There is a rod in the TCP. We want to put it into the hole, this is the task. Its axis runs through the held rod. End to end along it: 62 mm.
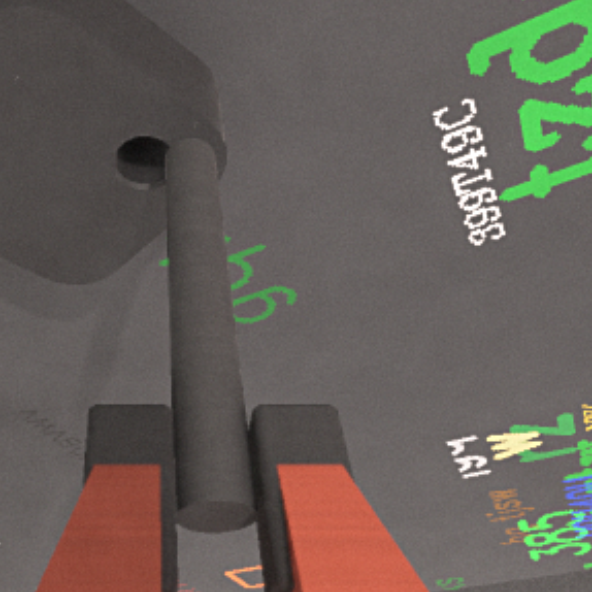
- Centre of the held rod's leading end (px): [190, 158]
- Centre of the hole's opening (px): [144, 163]
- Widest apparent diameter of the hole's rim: 61 px
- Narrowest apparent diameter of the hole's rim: 48 px
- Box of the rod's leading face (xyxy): [165, 138, 215, 178]
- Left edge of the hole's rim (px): [114, 164]
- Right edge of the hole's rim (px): [175, 162]
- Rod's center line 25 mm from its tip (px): [197, 261]
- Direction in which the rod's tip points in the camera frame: [0.00, -0.71, 0.70]
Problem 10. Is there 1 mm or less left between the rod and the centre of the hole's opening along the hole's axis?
No
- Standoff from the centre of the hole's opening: 6.3 mm
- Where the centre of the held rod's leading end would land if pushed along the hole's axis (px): [188, 137]
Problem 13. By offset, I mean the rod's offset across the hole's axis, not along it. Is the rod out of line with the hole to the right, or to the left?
right
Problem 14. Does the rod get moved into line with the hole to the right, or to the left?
left
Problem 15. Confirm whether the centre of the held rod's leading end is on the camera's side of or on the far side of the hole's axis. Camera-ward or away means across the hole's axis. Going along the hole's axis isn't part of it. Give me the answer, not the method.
Camera's side
